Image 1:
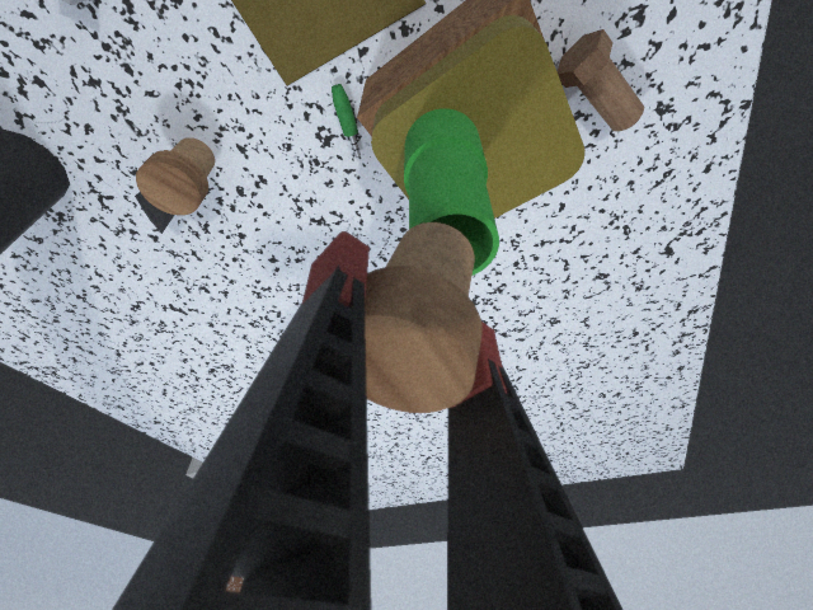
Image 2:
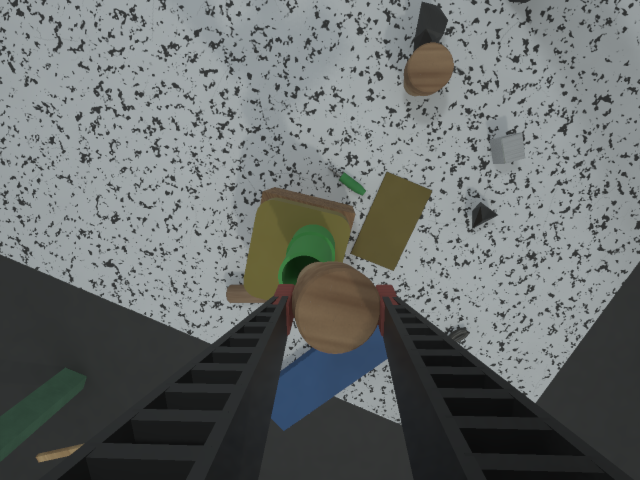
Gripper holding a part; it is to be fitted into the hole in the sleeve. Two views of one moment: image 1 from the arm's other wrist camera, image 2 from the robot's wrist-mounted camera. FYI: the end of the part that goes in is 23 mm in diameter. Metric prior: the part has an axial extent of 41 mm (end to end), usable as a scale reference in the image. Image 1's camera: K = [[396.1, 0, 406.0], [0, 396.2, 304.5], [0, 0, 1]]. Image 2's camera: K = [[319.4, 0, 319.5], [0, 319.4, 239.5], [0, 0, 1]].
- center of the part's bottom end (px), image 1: (435, 256)
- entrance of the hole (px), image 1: (453, 247)
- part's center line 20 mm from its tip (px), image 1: (419, 302)
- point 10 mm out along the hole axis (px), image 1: (456, 268)
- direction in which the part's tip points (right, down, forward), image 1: [0.25, -0.65, 0.71]
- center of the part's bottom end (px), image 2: (318, 283)
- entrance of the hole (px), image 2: (304, 277)
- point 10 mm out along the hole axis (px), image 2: (302, 284)
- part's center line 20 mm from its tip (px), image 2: (327, 295)
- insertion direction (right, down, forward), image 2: [0.05, -0.23, 0.97]
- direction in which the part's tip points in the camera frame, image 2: [-0.19, -0.11, 0.98]
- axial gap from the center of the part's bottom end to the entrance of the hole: 10.3 mm
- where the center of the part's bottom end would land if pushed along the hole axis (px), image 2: (319, 276)
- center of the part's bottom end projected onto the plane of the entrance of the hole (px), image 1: (434, 234)
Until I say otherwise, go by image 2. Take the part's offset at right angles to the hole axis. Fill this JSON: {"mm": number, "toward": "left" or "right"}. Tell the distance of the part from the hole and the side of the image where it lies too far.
{"mm": 7.6, "toward": "right"}
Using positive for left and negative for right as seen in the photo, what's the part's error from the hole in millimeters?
-7.6 mm
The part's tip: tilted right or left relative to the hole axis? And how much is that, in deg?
12 degrees left
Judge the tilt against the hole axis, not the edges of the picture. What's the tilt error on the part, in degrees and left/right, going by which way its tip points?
12° left
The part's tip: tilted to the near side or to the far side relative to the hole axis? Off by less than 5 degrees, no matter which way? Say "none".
far side
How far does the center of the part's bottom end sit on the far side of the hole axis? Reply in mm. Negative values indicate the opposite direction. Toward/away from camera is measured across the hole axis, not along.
-2.2
